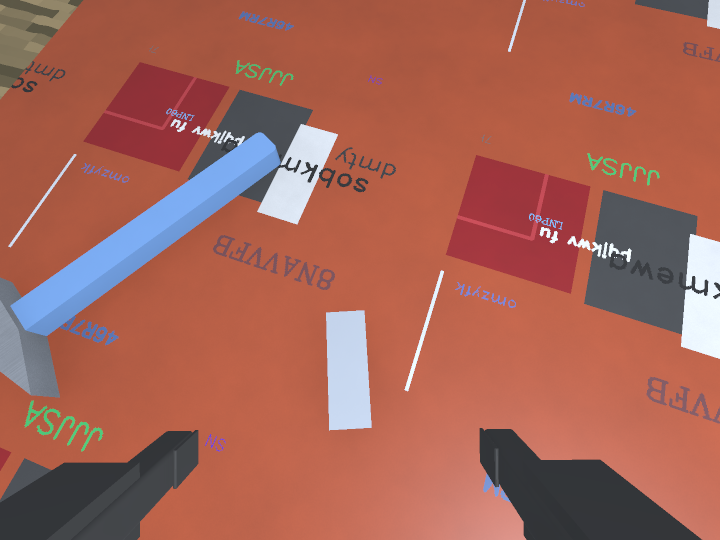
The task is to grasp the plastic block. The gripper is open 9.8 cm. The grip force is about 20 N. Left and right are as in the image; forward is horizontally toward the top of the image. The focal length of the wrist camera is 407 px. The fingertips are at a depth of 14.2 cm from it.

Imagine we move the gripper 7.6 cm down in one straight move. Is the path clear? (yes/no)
yes

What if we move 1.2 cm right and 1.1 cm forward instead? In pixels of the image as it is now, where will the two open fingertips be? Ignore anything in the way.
(236, 412) and (509, 410)

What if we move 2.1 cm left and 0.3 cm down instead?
(143, 446) and (416, 444)

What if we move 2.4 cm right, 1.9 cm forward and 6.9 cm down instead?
(301, 400) and (488, 398)
